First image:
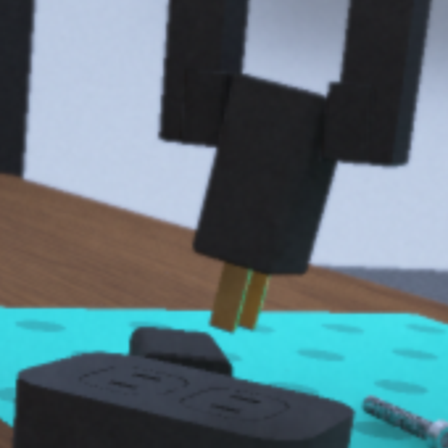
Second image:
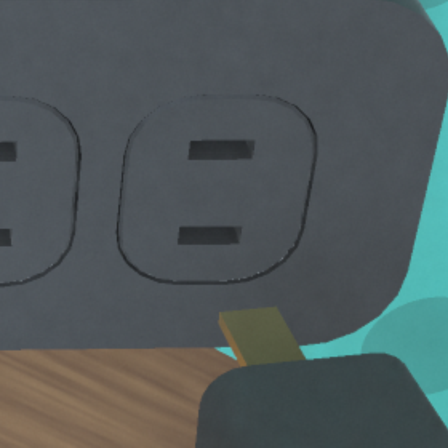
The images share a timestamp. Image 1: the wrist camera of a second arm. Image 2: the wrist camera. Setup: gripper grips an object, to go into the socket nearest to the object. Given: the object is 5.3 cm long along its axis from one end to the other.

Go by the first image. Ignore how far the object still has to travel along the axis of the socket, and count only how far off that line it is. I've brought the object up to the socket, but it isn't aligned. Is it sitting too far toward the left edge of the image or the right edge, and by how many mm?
The left edge, 3.1 mm

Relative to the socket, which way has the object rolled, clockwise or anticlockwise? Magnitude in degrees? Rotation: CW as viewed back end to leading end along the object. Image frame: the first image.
anticlockwise, 1°

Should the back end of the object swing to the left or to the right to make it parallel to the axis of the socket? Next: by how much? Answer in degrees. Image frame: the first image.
left, 8°

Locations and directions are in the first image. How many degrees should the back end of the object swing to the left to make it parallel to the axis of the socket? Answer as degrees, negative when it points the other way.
8

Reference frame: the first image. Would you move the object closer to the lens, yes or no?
No

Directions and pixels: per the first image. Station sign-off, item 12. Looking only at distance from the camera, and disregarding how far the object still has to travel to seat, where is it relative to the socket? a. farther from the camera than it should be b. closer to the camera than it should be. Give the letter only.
b

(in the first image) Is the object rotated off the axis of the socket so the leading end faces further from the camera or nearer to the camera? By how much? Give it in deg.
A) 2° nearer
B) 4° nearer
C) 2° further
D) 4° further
A

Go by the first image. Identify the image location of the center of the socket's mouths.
x=235, y=403

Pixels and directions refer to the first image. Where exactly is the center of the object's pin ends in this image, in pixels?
x=232, y=328

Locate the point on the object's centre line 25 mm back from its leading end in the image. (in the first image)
x=260, y=220

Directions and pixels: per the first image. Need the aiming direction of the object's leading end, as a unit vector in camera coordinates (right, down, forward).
[-0.25, 0.91, 0.32]

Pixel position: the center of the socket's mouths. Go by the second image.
x=215, y=193

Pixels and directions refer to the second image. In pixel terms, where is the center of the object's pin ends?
x=240, y=359

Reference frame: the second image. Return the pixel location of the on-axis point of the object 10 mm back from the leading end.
x=273, y=423

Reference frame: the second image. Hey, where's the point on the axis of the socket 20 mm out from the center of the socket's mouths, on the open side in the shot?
x=253, y=310

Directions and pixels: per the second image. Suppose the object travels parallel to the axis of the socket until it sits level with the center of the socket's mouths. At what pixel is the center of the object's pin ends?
x=206, y=244

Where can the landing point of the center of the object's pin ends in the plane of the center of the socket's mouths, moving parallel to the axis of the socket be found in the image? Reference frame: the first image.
x=221, y=409

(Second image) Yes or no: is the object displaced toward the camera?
No
